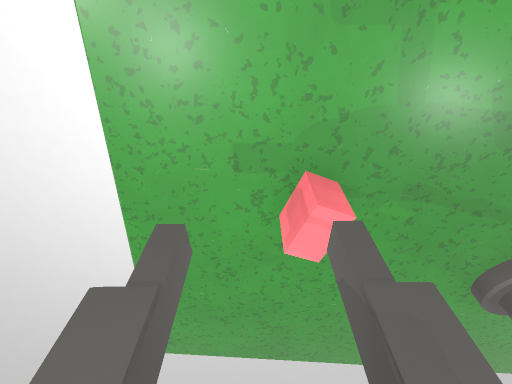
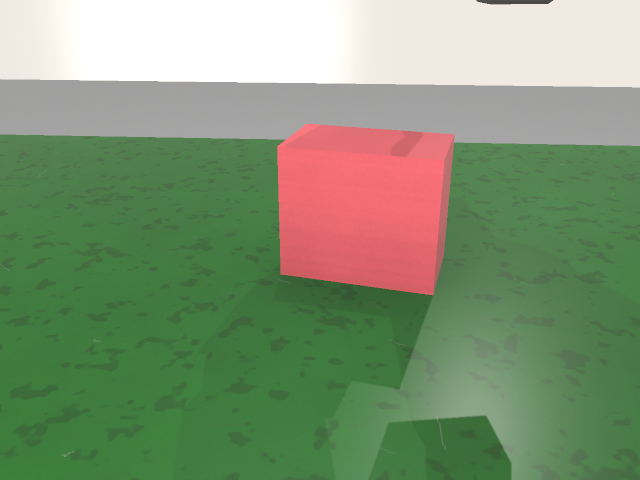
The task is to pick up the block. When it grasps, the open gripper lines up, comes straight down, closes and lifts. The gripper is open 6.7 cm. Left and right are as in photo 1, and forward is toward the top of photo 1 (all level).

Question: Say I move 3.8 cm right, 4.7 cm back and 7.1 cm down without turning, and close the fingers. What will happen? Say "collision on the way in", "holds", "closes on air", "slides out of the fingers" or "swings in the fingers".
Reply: holds

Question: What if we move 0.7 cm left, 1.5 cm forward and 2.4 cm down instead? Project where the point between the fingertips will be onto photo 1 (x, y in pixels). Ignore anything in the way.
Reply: (245, 183)

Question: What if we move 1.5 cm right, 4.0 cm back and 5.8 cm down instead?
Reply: (277, 218)

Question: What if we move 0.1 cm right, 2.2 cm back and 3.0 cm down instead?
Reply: (259, 226)

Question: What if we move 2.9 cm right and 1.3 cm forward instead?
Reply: (324, 215)

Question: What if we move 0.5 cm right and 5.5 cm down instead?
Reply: (265, 176)

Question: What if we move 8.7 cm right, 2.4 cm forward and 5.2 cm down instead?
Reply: (403, 143)

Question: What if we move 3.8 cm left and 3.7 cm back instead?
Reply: (192, 281)
